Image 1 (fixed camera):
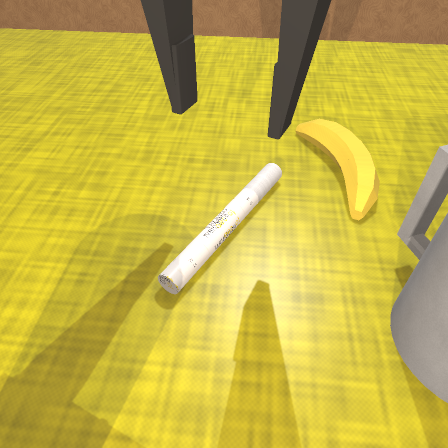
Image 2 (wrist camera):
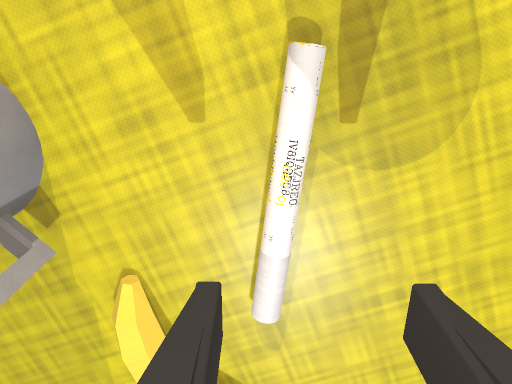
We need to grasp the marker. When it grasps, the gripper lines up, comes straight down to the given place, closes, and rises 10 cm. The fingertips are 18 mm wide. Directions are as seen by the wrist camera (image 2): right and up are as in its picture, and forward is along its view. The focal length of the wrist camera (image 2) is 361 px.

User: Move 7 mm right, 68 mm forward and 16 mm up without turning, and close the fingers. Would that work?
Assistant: No.

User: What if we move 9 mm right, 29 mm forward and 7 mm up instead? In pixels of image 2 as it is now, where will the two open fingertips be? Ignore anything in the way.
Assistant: (253, 267) and (399, 268)

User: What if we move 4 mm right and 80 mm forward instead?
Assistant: (244, 260) and (351, 261)
